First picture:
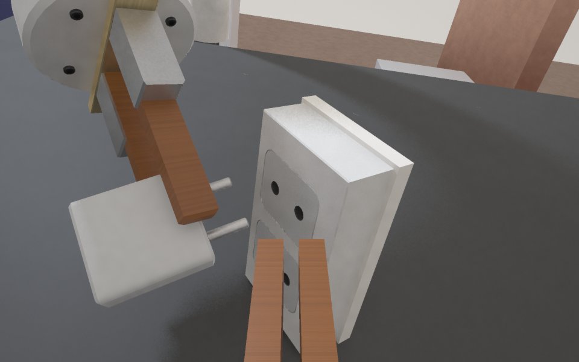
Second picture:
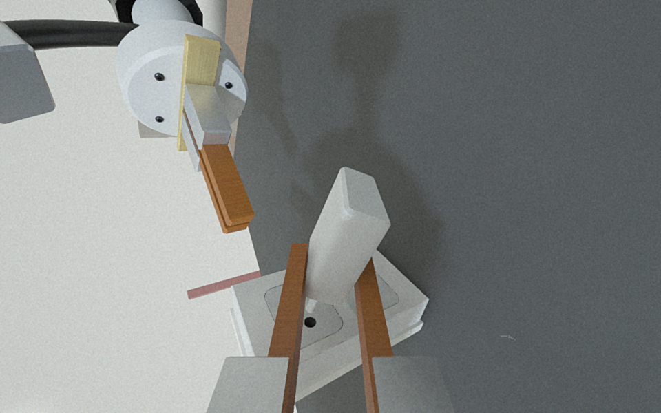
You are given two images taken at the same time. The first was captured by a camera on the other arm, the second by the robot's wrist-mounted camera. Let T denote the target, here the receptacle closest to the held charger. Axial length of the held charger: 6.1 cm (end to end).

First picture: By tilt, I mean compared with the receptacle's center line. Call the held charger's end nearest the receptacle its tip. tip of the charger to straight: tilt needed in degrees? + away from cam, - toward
+14°

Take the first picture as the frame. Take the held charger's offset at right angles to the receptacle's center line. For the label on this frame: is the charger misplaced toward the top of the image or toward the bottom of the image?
Top

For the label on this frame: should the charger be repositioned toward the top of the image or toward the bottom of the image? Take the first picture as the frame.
Bottom

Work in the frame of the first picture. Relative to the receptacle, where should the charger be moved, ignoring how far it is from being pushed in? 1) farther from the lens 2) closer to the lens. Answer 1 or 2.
2

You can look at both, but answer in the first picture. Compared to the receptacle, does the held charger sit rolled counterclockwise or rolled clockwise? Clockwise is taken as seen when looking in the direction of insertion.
clockwise

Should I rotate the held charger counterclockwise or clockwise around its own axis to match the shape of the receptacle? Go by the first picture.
counterclockwise

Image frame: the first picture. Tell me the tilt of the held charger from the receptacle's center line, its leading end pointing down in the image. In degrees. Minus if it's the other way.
-4
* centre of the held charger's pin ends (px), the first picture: (239, 201)
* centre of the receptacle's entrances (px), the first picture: (286, 200)
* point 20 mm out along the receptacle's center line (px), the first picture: (245, 212)
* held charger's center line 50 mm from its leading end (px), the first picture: (116, 245)
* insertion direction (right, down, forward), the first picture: [0.82, -0.22, 0.52]
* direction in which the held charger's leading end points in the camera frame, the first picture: [0.90, -0.32, 0.30]
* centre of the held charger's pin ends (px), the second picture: (311, 293)
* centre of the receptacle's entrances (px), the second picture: (302, 308)
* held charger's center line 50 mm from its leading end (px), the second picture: (352, 212)
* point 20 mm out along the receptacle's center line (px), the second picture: (305, 282)
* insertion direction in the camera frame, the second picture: [-0.12, 0.86, 0.49]
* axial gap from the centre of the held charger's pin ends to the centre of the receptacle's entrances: 19.2 mm
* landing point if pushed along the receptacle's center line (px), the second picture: (308, 318)
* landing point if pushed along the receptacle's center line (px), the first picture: (277, 190)

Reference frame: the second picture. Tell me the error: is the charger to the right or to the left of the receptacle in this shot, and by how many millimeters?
To the right, 3.7 millimeters

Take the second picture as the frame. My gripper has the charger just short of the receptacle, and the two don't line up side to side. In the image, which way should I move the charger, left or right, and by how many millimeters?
Left, 3.7 mm
